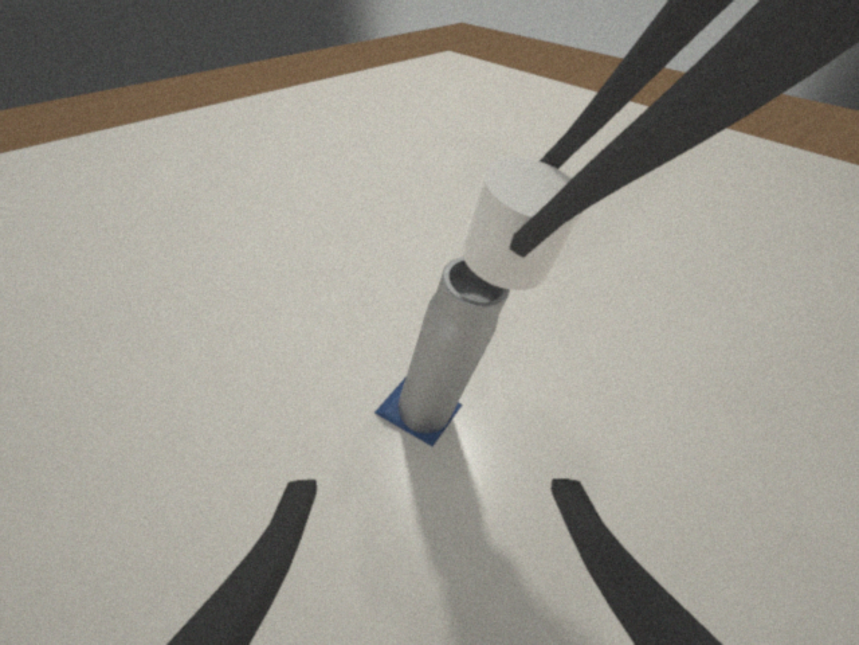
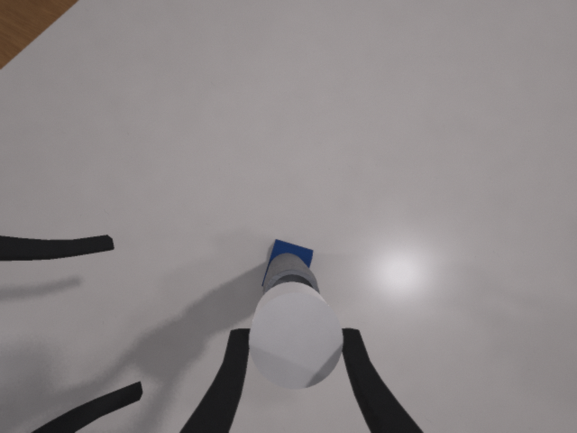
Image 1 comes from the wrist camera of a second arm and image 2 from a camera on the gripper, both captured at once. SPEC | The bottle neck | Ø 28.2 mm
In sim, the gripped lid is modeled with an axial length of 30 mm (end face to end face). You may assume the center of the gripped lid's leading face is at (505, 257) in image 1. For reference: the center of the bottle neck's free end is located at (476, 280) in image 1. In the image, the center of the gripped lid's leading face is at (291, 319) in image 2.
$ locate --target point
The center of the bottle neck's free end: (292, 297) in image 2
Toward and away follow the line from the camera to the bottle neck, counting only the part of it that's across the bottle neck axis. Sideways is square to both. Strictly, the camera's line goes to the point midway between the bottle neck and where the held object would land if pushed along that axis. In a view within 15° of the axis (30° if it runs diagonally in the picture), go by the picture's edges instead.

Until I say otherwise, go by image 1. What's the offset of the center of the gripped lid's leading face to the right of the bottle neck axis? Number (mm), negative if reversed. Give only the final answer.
6.7

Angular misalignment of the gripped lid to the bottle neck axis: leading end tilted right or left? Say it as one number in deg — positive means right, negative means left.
1
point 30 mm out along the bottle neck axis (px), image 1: (501, 220)
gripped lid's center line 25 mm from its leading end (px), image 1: (530, 200)
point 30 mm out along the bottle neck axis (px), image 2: (295, 312)
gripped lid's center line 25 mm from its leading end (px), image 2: (295, 336)
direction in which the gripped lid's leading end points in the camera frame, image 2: [-0.04, 0.07, 1.00]
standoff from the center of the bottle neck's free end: 16.4 mm
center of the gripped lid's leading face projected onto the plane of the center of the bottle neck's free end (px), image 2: (290, 311)
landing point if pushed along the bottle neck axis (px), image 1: (492, 287)
